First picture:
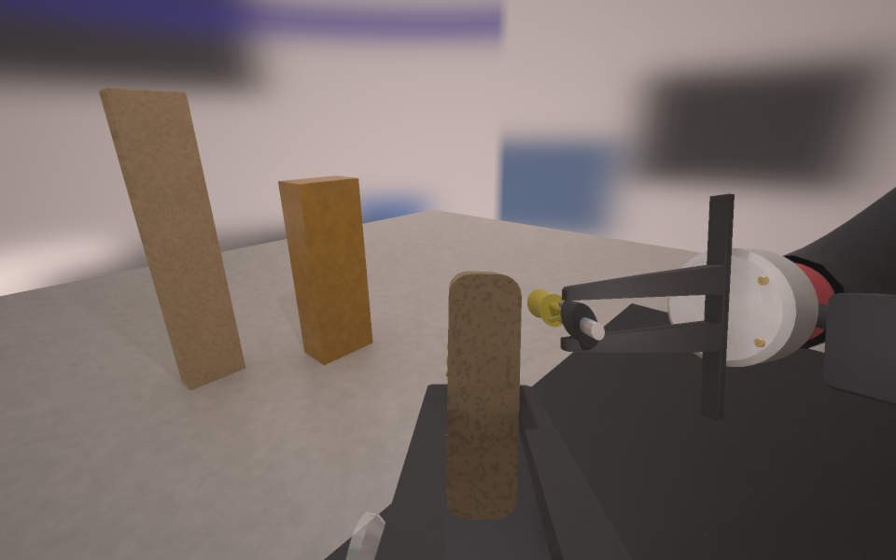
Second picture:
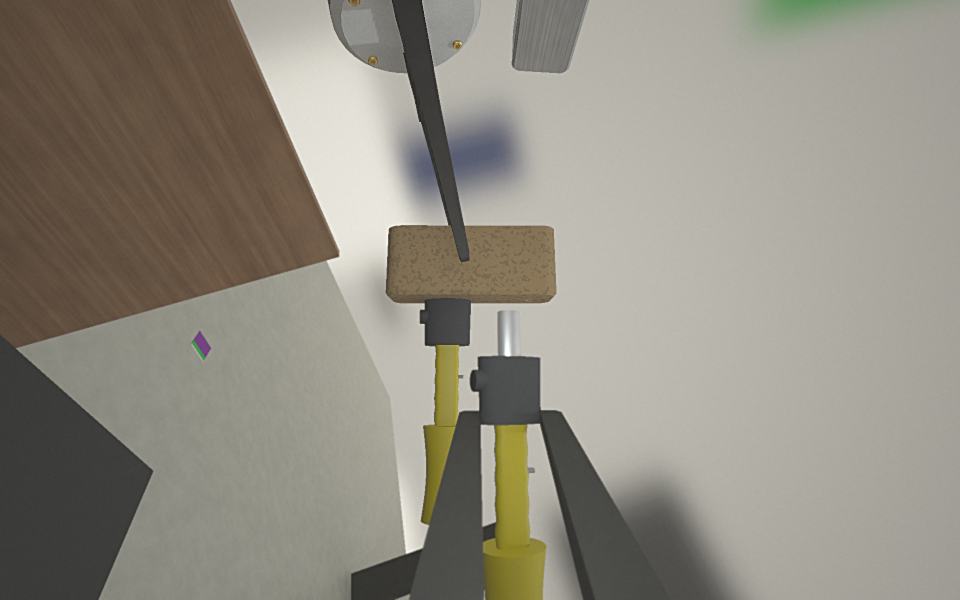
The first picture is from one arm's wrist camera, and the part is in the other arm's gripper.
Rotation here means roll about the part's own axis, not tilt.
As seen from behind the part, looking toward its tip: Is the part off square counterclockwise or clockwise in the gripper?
Clockwise
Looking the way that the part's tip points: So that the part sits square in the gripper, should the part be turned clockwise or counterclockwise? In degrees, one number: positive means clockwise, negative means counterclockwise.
-19.2
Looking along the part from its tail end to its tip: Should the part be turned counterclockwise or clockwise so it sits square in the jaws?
Counterclockwise
